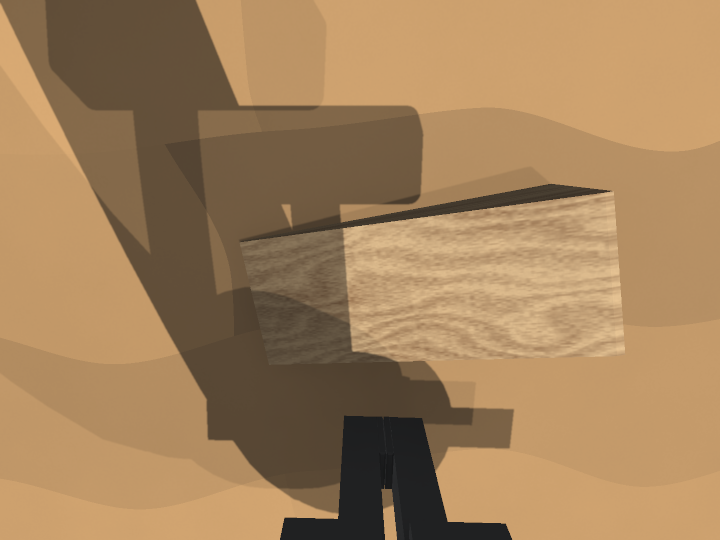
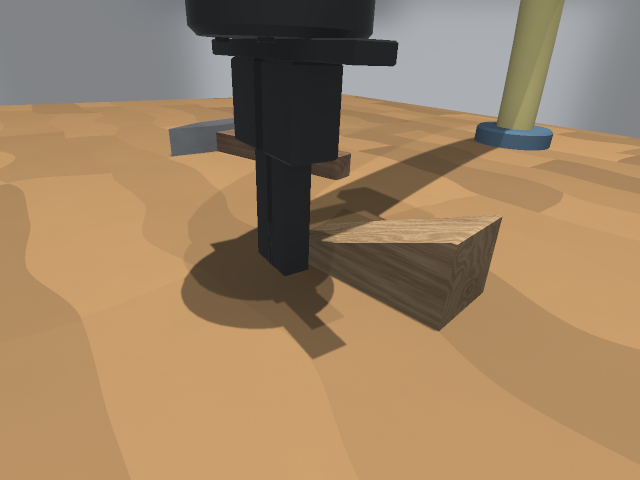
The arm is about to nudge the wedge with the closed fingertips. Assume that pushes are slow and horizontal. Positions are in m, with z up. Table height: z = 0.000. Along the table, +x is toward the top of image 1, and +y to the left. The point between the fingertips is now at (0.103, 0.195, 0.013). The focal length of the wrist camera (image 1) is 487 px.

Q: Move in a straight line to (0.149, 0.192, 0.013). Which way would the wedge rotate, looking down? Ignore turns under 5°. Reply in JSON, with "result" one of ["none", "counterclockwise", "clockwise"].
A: {"result": "clockwise"}

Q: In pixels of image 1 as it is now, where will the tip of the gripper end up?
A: (396, 289)

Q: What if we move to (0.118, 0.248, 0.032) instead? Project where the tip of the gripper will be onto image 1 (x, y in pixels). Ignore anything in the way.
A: (189, 421)
